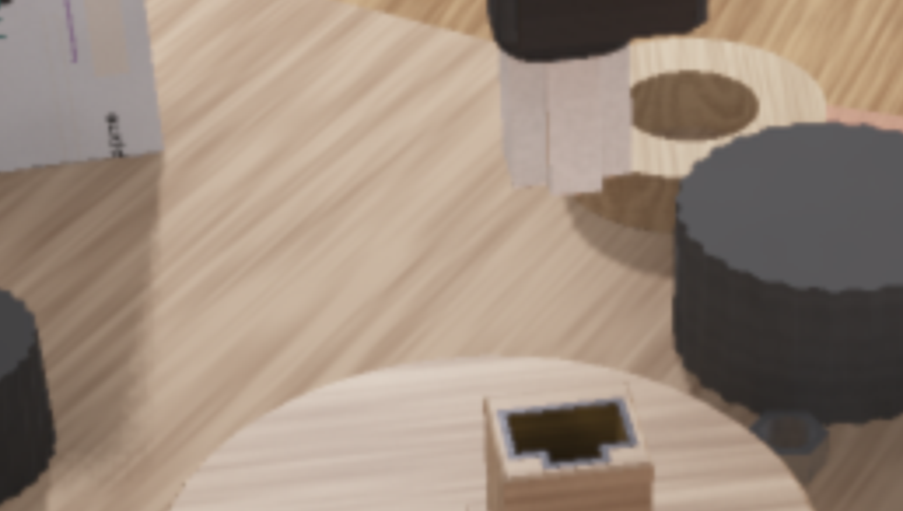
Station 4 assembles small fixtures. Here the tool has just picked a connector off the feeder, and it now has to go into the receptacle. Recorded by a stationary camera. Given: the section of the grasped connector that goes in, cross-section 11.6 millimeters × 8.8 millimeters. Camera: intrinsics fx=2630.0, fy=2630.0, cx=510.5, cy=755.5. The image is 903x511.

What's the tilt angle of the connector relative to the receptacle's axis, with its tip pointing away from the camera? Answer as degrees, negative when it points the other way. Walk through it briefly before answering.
If it were straight, the connector would be seen about 59° from end-on
It's seen about 57° from end-on
Its back end leans 59 - 57 = 2° nearer to the camera, so its tip points further from the camera
Answer: +2

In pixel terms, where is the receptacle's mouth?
[567, 428]

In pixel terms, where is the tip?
[566, 164]

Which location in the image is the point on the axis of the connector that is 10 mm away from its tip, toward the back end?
[564, 74]

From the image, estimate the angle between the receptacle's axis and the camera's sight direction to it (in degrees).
53 degrees

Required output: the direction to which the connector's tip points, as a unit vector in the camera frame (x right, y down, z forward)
[0.04, 0.69, 0.72]

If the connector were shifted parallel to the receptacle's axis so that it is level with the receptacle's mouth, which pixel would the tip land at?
[568, 429]

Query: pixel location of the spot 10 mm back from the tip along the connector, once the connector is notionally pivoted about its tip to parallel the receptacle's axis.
[566, 71]

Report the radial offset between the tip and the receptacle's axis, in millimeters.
0.3 mm
